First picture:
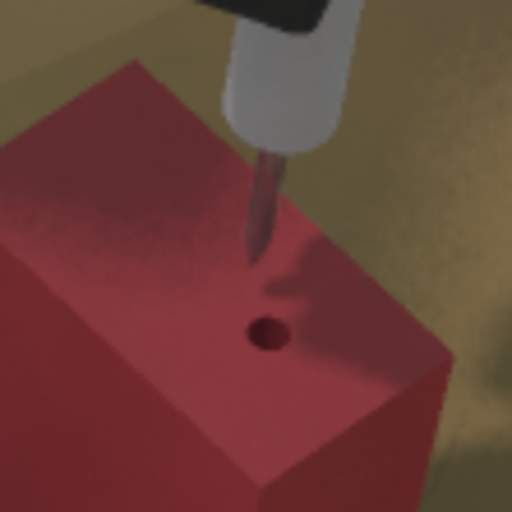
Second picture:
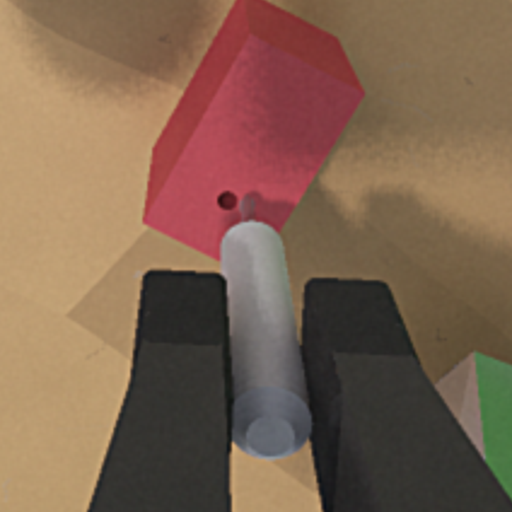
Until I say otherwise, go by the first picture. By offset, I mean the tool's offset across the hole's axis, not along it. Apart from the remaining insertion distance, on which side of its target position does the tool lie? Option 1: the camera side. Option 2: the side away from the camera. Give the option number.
2

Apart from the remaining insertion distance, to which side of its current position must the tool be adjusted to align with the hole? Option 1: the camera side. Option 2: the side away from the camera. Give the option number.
1

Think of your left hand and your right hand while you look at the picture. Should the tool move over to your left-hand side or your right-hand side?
It should move over to the right-hand side.

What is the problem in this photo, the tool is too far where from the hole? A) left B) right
A

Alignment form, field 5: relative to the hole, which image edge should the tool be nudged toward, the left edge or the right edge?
Right edge
